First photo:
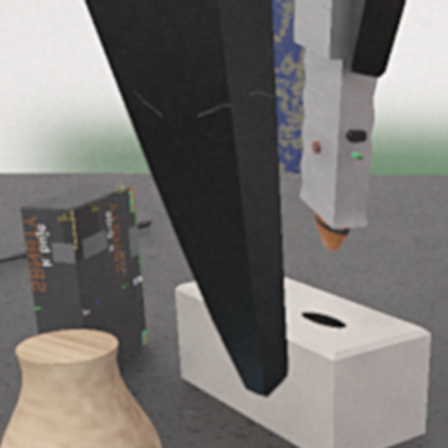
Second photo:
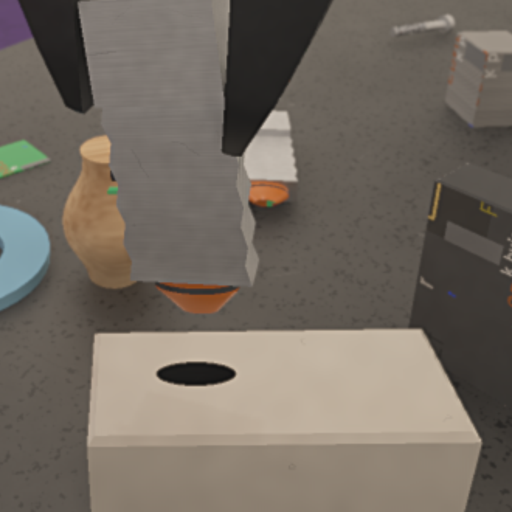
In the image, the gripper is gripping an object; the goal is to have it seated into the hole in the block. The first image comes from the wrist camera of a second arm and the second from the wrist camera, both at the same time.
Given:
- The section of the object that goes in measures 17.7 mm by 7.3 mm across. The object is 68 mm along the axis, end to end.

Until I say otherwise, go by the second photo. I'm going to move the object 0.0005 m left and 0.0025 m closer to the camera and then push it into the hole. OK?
Not yet. That move goes the wrong way. Tilt the object's top 7.9 deg right and 2.1 deg closer to the camera, pivoting on its tip. Twist it 17.0 deg counterclockwise, as seen from its top. Move the object 0.0005 m left and 0.0025 m farther from the camera. Then guide it straight in.
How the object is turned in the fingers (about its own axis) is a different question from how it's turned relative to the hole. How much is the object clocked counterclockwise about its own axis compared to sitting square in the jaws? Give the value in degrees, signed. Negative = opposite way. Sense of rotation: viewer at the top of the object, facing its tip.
9.4
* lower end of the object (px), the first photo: (330, 245)
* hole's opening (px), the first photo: (323, 319)
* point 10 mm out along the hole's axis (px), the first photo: (323, 284)
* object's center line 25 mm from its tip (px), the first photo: (335, 151)
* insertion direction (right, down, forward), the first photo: [-0.01, 0.91, 0.42]
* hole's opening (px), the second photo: (196, 373)
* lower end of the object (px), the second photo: (200, 308)
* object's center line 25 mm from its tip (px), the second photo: (184, 203)
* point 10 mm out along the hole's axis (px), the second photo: (196, 338)
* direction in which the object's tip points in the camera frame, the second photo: [0.15, 0.92, 0.37]
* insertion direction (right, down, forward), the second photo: [0.02, 0.91, 0.42]
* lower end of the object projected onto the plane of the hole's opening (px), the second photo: (198, 382)
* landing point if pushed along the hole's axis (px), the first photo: (330, 317)
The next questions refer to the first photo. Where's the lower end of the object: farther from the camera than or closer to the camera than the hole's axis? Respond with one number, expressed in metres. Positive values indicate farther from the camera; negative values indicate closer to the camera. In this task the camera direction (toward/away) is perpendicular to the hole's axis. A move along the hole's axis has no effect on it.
0.0018
